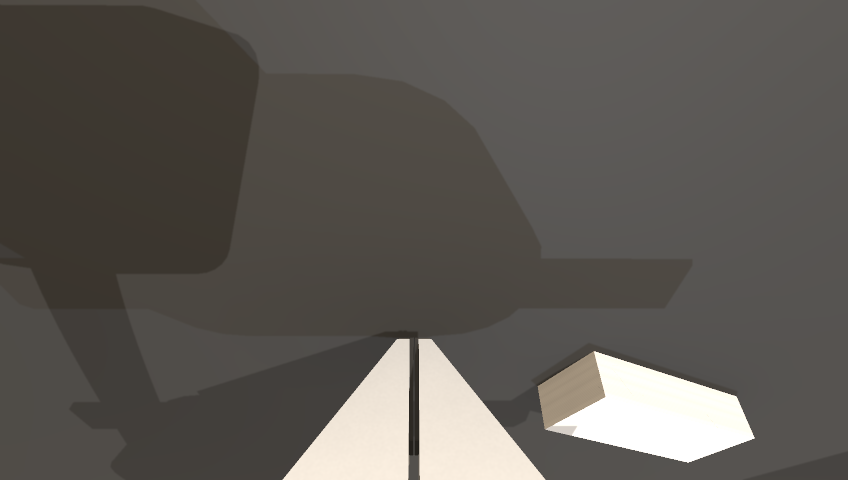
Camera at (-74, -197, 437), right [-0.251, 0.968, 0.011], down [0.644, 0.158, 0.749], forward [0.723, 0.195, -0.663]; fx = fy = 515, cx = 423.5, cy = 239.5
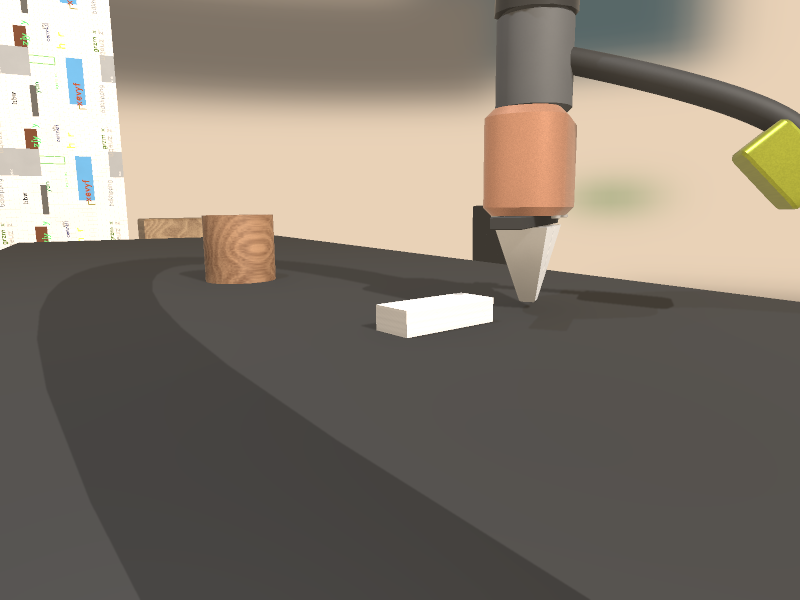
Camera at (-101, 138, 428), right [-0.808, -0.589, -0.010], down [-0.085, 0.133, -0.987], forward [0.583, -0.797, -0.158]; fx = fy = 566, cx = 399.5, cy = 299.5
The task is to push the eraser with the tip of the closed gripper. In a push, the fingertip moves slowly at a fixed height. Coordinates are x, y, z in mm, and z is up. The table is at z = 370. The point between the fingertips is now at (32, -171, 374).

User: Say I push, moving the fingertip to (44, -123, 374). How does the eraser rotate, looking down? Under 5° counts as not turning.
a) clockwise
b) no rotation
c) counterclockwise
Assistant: b
